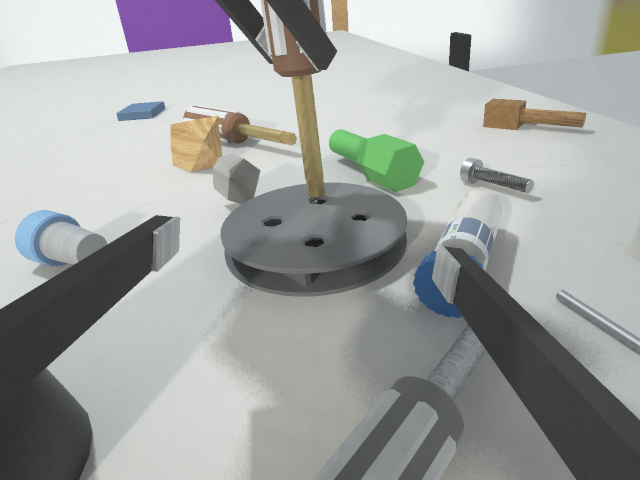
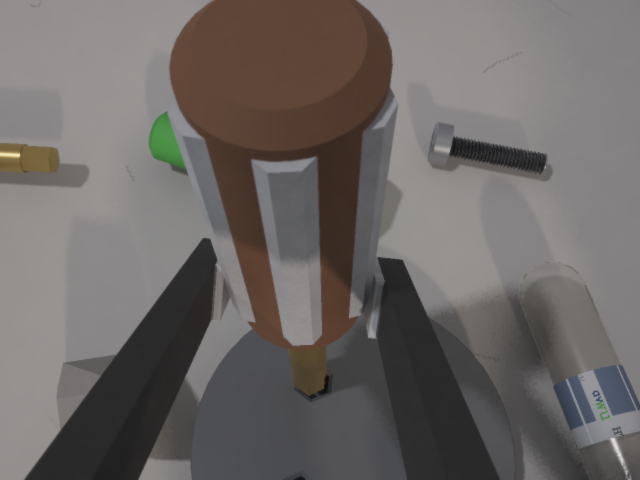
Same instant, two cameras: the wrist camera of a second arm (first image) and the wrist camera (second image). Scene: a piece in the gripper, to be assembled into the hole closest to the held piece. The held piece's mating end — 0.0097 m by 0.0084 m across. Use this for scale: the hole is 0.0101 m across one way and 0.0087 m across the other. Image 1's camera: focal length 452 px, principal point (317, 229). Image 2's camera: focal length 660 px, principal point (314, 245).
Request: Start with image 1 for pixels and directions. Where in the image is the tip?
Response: (316, 195)
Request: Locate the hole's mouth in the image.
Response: (318, 199)
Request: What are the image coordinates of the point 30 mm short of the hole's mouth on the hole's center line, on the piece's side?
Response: (313, 145)
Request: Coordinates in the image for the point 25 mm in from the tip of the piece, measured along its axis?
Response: (310, 149)
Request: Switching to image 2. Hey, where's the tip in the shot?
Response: (310, 379)
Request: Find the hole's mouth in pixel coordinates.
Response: (313, 381)
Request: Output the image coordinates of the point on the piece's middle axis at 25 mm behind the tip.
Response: (307, 352)
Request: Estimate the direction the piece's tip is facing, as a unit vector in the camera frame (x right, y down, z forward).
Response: [0.02, 0.46, 0.89]
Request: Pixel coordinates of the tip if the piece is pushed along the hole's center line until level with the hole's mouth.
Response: (309, 382)
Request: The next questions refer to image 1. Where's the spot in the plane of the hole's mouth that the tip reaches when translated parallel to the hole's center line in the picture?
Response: (316, 199)
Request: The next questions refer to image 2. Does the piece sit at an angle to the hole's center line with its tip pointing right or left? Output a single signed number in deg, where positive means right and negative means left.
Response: 3
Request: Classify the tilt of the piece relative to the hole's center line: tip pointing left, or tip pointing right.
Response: right
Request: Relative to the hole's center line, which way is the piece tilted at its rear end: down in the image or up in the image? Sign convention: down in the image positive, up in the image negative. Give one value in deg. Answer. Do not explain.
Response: -1
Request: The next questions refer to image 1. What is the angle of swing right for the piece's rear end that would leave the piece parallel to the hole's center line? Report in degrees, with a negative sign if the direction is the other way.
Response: 2
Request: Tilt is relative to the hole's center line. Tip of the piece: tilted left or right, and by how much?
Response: Right by 2°
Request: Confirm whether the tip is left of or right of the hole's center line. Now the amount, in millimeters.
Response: 1.0 mm left
